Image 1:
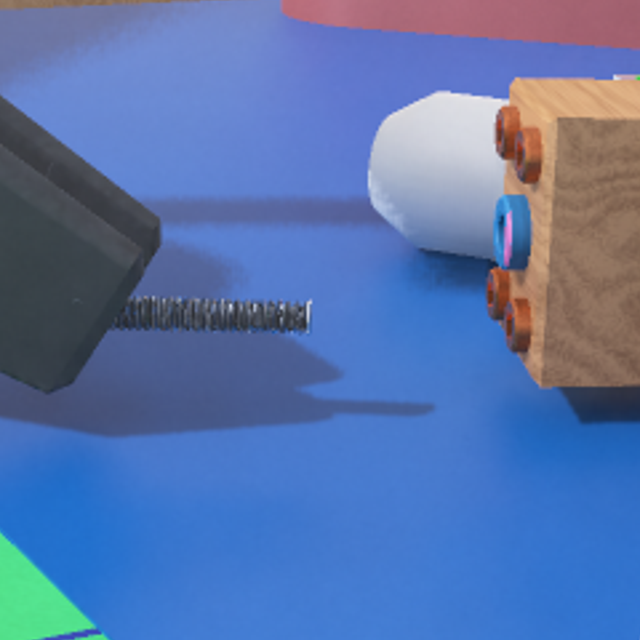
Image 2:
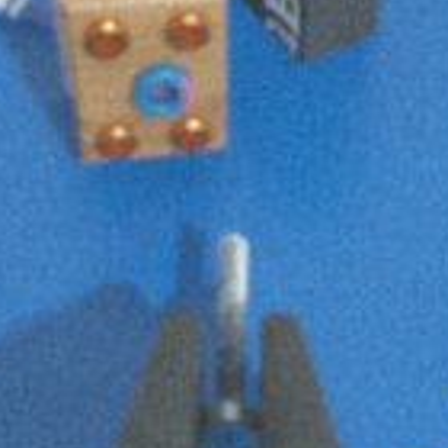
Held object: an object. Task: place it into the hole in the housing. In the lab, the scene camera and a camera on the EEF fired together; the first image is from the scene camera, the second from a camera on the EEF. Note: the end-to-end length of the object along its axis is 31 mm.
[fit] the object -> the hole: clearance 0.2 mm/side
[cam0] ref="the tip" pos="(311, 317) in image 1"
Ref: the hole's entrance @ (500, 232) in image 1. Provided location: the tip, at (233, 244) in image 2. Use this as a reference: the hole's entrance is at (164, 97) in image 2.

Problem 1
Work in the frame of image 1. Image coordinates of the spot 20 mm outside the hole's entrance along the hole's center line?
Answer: (326, 232)
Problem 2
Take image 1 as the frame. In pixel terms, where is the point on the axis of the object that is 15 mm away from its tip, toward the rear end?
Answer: (173, 314)
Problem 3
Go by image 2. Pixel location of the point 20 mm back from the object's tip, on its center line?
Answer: (231, 365)
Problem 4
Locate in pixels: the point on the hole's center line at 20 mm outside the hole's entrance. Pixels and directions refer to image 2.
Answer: (182, 200)
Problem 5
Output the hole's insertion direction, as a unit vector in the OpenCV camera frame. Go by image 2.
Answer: [-0.17, -0.79, 0.59]
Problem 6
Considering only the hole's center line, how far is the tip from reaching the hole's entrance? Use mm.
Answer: 22.1 mm
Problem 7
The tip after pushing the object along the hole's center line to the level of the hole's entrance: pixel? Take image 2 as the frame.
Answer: (210, 131)
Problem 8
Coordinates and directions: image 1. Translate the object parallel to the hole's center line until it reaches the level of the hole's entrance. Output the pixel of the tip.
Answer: (508, 315)
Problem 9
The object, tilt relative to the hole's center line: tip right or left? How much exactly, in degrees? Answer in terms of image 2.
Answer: 10 deg right
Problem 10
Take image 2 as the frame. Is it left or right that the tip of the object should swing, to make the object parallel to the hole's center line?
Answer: left
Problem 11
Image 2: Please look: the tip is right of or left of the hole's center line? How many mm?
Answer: 5.8 mm right
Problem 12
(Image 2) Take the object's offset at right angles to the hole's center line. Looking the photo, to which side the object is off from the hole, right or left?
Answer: Right
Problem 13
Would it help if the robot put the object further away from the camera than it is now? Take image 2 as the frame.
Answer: No
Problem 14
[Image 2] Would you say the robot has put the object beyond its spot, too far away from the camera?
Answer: Yes
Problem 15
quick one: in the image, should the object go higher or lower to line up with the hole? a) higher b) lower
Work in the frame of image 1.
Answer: a
